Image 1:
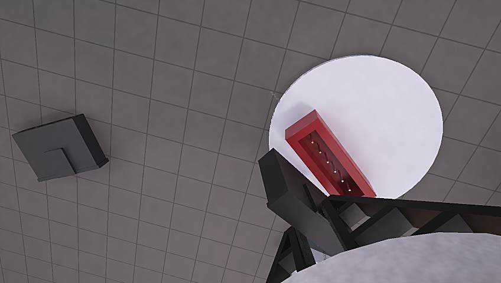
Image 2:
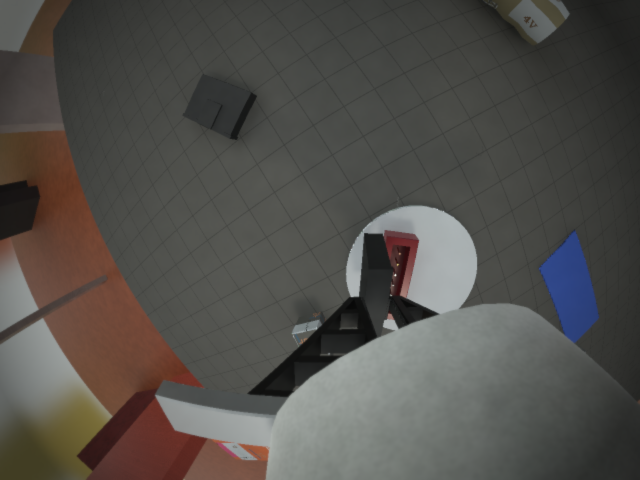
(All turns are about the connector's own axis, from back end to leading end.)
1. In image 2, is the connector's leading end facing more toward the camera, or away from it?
away
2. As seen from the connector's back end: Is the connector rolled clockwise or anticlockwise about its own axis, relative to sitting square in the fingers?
anticlockwise
